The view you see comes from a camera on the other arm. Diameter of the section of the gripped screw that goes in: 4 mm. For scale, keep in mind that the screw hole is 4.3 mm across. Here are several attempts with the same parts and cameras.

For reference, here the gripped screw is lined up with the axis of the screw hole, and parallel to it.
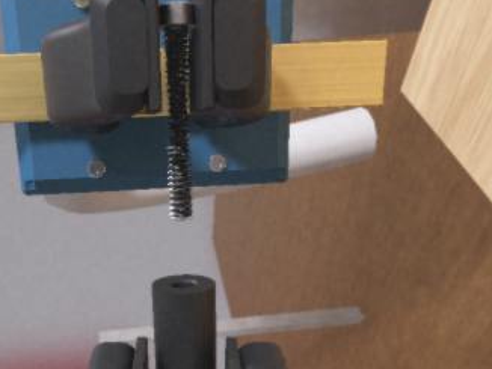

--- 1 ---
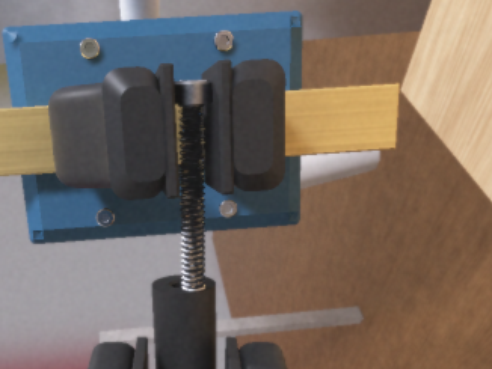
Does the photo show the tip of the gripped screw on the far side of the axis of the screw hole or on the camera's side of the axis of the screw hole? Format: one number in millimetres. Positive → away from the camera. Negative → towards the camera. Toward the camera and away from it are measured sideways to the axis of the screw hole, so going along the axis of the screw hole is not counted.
-3.5
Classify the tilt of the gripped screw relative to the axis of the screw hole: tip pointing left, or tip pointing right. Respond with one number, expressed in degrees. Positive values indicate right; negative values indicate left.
-1
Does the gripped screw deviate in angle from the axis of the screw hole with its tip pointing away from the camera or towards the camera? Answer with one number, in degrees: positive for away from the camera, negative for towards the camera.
+5
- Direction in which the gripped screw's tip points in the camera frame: [0.04, 0.93, 0.36]

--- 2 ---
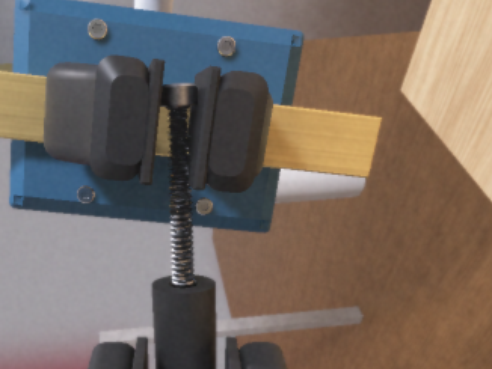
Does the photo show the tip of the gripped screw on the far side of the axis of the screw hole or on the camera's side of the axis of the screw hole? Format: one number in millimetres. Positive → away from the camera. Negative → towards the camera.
0.0
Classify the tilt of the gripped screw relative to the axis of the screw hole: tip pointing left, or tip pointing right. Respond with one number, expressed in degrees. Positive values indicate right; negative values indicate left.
0
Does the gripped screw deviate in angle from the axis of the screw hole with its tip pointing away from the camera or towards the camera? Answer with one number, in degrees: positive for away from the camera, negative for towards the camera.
0
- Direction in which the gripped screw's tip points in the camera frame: [0.04, 0.96, 0.28]

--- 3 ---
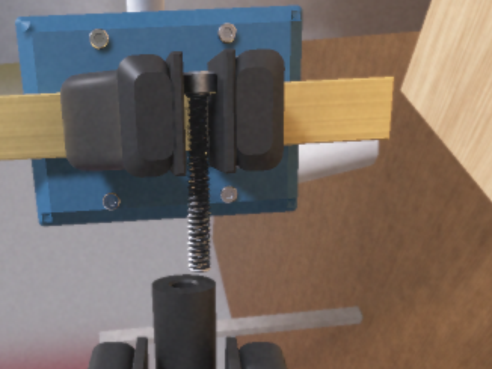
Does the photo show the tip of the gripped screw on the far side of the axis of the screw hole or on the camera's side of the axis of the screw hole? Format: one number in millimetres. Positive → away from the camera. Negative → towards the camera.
+1.7
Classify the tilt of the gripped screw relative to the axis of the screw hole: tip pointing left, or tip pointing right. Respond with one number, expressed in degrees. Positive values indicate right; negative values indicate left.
-1
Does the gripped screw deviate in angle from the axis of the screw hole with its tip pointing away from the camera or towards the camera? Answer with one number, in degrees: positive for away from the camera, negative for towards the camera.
0
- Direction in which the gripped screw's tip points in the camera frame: [0.03, 0.96, 0.28]

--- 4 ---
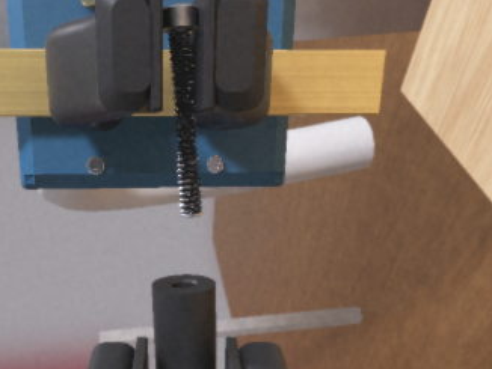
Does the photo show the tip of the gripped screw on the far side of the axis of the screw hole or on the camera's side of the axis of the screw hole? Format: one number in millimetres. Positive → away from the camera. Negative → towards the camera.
+2.3
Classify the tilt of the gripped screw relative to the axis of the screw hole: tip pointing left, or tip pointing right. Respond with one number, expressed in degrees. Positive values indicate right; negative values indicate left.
+2
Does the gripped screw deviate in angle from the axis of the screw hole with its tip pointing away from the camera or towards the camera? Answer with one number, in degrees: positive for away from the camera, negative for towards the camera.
0
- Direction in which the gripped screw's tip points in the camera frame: [0.08, 0.96, 0.28]

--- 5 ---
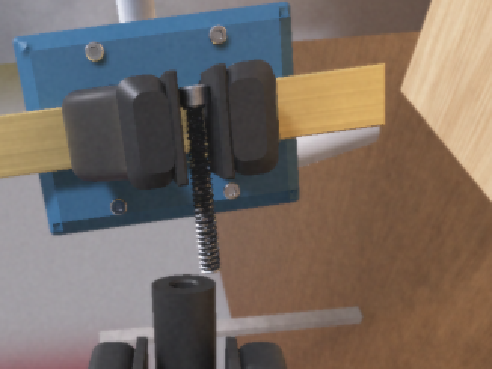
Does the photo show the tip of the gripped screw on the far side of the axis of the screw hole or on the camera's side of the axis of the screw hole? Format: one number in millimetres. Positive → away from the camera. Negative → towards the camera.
+6.5
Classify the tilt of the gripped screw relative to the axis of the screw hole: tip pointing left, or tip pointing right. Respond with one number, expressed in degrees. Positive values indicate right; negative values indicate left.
+5
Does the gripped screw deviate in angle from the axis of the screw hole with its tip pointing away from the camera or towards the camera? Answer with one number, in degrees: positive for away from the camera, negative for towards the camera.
+1
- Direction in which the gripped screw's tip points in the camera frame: [0.13, 0.95, 0.29]

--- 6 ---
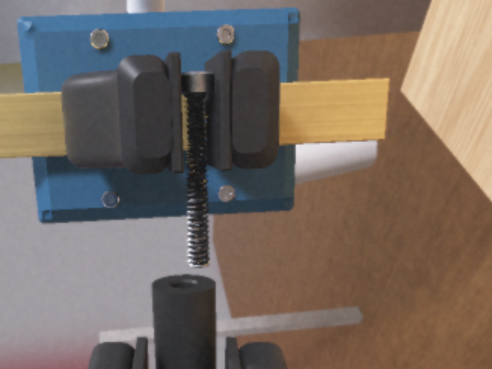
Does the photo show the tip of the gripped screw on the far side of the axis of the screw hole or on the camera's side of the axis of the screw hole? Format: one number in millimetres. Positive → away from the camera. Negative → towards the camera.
+4.0
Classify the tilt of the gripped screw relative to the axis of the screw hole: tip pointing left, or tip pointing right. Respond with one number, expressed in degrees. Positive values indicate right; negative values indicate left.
0
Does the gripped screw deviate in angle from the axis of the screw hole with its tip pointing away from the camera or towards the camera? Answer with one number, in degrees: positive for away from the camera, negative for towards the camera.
0
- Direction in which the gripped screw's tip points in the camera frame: [0.04, 0.96, 0.28]

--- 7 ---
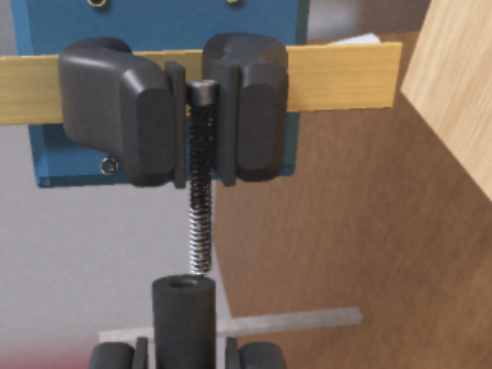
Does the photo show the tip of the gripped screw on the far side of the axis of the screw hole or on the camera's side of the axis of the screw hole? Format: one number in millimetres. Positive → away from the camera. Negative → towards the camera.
+4.7
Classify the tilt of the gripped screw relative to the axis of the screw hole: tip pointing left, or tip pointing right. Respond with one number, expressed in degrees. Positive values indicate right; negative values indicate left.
-1
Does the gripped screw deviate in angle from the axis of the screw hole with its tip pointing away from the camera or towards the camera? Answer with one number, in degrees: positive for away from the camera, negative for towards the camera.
+8
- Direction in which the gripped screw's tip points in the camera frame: [0.04, 0.91, 0.40]
